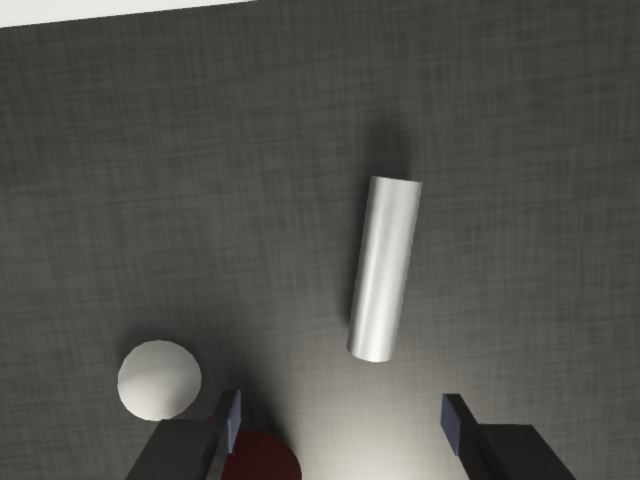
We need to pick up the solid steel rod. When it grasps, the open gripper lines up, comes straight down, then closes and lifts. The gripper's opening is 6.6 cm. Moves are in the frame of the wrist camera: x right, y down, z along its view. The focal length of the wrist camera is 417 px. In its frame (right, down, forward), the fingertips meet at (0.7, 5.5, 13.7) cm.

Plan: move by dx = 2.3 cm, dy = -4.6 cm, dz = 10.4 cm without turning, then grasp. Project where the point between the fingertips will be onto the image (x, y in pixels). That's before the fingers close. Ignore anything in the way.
(370, 255)

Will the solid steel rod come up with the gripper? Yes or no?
No

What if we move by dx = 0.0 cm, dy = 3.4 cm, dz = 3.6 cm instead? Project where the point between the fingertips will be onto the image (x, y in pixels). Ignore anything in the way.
(336, 454)

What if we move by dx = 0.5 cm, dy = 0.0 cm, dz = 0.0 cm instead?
(356, 406)
